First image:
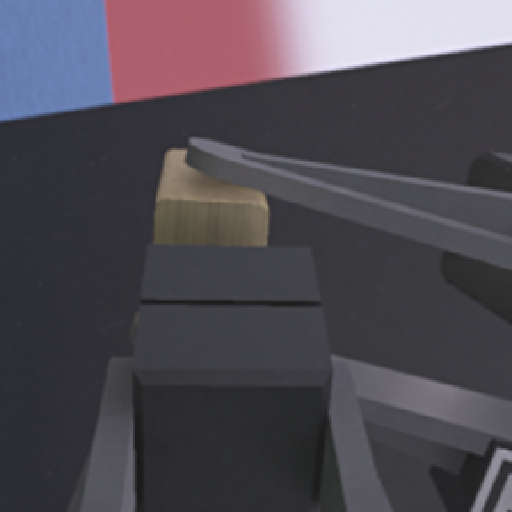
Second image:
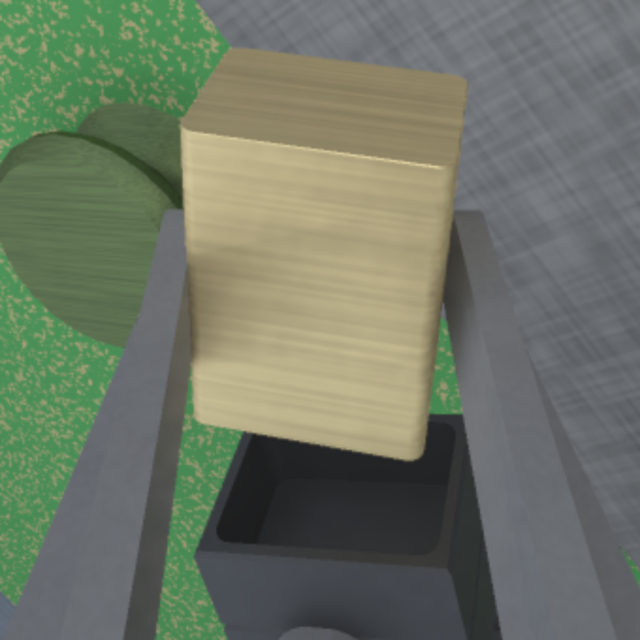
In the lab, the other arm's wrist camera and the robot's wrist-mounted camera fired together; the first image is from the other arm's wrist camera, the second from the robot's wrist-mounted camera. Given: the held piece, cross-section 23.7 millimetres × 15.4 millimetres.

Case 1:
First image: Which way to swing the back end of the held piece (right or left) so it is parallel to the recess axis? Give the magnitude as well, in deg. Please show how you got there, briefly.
Leading end at [207, 284]
30 mm back along its center line: [206, 225]
If it were straight, that would be at [208, 183]
The difference has a component of 2.6 px left
At about 5.92 px/mm, that's 2.6 / 5.92 = 0.4 mm
Its back end leans asin(0.4 / 30) = 1° that way, so its leading end points right
Answer: right, 1°
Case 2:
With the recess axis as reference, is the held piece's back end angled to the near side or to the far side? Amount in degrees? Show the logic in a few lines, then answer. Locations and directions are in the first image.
Leading end at [207, 284]
30 mm back along its center line: [206, 225]
If it were straight, that would be at [208, 183]
The difference has a component of 39.2 px to the far side
At about 5.19 px/mm, that's 39.2 / 5.19 = 7.6 mm
Its back end leans asin(7.6 / 30) = 15° that way, so its leading end points to the near side
Answer: far side, 15°
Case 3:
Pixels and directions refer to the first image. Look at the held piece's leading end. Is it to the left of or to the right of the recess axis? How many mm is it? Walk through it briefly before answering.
Leading end at [207, 284], recess at [225, 338]
Gap along the axis ≈ 12.0 mm
Pushed straight in, it lands at [206, 337]
Its miss has a component of 19.1 px left
Scale that way ≈ 7.98 px/mm
Offset = 19.1 / 7.98 = 2.4 mm
Answer: left, 2.4 mm
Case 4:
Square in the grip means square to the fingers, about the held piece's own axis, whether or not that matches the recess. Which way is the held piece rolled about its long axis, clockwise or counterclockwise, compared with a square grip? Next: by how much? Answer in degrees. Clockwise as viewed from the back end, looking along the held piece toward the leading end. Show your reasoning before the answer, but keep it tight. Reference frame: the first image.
Across its leading end, its midline runs from [151, 281] to [262, 287]
Square in the fingers, that would run from [153, 268] to [260, 299]
So it's rolled about 13° clockwise
Answer: clockwise, 13°
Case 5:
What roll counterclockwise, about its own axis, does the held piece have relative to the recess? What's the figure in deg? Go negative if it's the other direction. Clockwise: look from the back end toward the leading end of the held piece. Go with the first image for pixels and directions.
3
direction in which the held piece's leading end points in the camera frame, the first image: [0.09, 0.23, -0.97]
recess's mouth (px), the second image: [339, 479]
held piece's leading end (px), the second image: [320, 382]
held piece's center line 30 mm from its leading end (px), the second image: [329, 150]
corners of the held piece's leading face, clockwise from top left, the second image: [234, 312], [437, 346], [422, 463], [189, 422]
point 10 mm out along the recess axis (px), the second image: [319, 413]
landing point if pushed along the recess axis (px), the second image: [343, 461]
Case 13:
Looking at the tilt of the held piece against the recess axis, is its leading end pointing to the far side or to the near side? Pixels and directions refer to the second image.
far side
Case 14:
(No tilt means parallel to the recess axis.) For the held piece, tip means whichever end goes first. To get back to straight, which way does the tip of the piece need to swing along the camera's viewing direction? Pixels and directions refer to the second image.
Toward the camera
